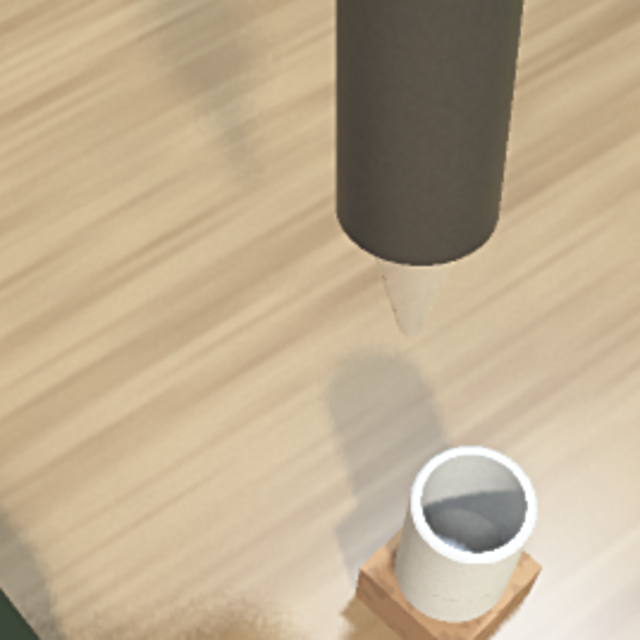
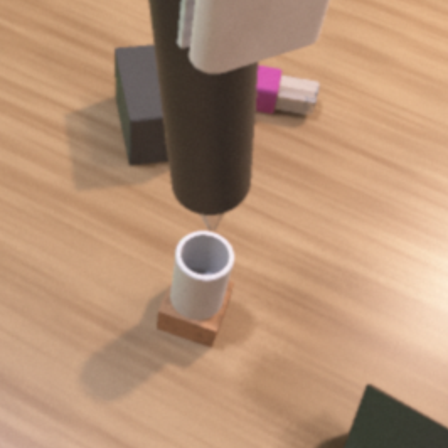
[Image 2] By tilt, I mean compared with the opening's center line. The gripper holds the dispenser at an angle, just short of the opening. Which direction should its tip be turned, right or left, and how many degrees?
Left, 6 degrees

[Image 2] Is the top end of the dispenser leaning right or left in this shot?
Left.

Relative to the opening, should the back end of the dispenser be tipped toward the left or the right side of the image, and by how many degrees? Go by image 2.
Toward the right side, 6 degrees

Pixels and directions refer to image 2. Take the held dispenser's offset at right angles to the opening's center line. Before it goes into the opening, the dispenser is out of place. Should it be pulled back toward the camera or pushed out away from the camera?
Pushed out

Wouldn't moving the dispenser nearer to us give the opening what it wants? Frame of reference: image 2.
No

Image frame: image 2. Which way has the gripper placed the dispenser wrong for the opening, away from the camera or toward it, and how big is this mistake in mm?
Toward the camera, 14 mm.

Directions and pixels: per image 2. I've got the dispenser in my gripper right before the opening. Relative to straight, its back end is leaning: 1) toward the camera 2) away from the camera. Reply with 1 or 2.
1

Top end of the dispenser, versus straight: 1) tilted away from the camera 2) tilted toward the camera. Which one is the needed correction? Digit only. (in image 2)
1

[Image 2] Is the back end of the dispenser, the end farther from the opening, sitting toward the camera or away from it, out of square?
Toward the camera
